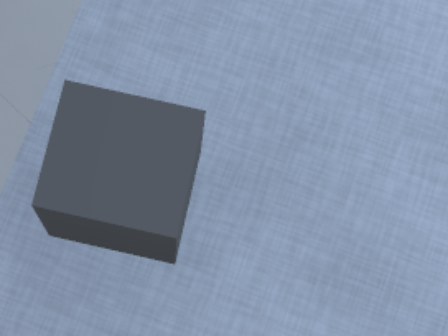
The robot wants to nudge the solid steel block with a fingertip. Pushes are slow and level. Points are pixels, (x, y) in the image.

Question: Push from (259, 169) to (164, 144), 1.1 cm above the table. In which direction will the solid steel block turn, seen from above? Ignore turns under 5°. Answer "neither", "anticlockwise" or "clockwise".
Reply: anticlockwise
